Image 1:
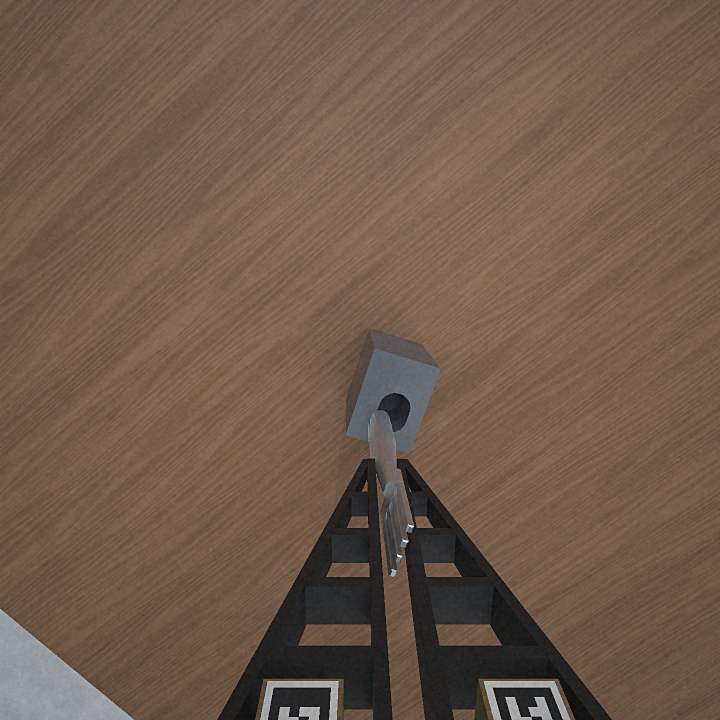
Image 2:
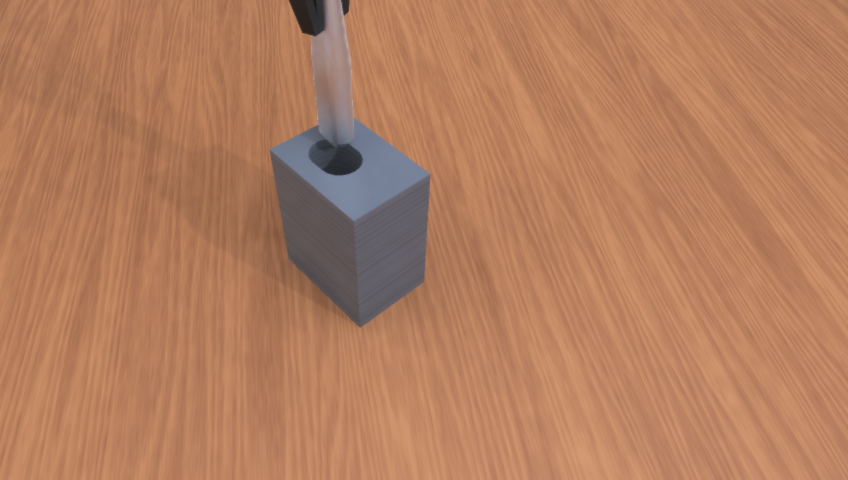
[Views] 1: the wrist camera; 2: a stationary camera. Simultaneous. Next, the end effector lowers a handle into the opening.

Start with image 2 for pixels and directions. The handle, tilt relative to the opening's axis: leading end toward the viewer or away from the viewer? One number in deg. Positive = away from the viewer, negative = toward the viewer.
0

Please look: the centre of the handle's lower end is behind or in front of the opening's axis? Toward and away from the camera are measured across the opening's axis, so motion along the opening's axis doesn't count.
behind

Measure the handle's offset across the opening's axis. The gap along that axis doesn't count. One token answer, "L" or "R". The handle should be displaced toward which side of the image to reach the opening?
L

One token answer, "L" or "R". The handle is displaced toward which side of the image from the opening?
R

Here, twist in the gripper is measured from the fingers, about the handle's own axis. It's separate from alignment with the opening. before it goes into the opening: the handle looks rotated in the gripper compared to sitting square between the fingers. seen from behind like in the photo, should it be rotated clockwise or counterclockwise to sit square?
counterclockwise

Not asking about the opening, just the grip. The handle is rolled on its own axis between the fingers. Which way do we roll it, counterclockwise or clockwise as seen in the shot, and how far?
Counterclockwise, 18°
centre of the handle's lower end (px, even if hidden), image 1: (377, 421)
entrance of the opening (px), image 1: (392, 413)
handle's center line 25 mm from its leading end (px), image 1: (381, 439)
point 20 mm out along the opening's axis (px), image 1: (396, 426)
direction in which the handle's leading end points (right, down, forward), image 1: [-0.03, -0.23, 0.97]
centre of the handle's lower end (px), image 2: (337, 140)
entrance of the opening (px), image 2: (335, 156)
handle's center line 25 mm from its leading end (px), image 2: (333, 85)
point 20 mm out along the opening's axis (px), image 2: (332, 113)
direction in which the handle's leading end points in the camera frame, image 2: [-0.04, 0.67, 0.74]
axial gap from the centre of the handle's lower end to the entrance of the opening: 0.2 mm
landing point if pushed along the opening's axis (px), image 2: (337, 140)
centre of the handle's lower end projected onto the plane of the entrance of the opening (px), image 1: (377, 421)
